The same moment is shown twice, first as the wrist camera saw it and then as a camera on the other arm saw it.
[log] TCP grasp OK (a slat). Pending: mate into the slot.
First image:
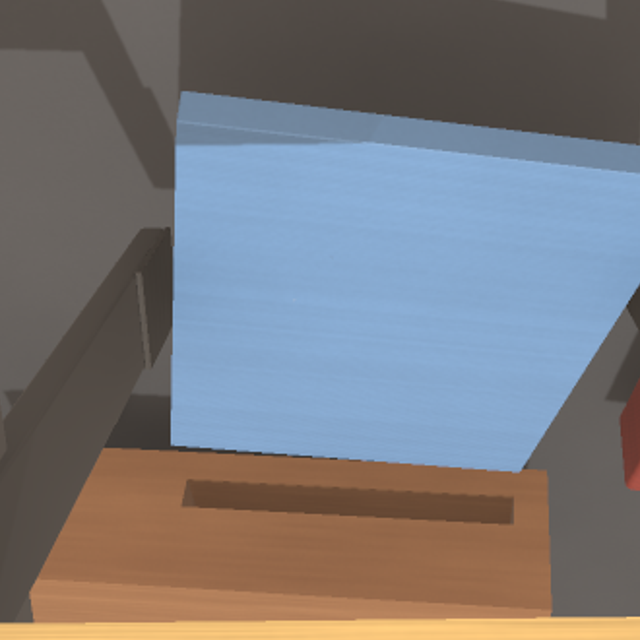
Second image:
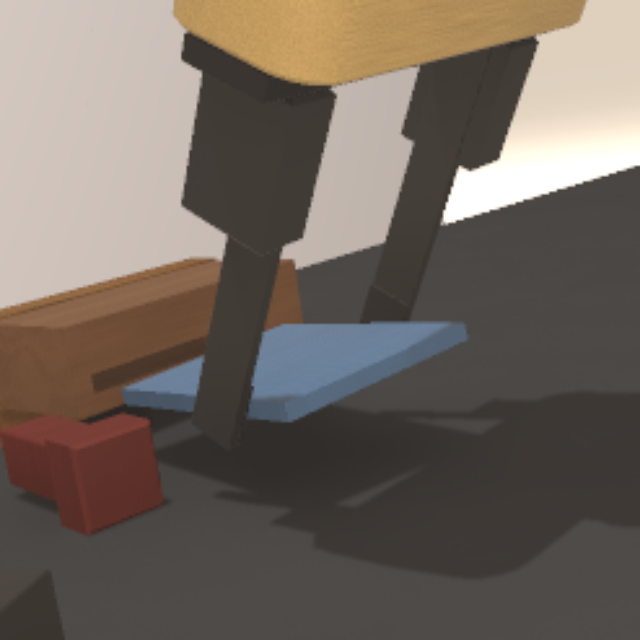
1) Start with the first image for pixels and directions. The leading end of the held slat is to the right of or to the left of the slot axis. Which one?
right

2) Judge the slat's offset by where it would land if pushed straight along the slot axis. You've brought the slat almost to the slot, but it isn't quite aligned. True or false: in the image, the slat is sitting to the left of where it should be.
False

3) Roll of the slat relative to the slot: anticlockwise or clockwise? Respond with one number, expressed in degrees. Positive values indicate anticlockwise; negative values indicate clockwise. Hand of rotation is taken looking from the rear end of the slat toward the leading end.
4

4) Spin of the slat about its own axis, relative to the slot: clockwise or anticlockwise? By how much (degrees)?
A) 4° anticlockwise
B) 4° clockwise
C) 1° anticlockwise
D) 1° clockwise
A

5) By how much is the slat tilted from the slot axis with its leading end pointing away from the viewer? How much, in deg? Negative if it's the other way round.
7

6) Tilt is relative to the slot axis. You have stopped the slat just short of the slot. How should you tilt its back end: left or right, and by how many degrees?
Left, 10°

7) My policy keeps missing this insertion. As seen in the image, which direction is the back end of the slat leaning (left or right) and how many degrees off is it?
Right, 10 degrees

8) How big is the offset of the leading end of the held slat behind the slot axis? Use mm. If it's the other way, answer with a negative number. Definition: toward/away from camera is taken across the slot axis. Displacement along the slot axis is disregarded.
0
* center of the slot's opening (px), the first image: (347, 501)
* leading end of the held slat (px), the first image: (348, 446)
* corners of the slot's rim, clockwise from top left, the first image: (187, 478), (513, 495), (514, 524), (181, 506)
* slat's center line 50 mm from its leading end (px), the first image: (399, 288)
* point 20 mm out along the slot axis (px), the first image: (341, 444)
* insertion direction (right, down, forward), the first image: [0.03, 0.66, 0.75]
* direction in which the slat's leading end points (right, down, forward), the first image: [-0.16, 0.58, 0.80]
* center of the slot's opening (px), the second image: (169, 357)
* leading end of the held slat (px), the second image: (208, 362)
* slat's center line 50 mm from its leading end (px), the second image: (306, 366)
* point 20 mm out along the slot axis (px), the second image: (213, 360)
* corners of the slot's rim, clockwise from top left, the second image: (91, 374), (235, 325), (237, 342), (94, 394)
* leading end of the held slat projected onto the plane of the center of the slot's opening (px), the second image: (166, 359)
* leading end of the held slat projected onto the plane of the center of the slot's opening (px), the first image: (353, 499)

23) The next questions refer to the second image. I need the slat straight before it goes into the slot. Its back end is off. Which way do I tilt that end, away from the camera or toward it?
Away from the camera.
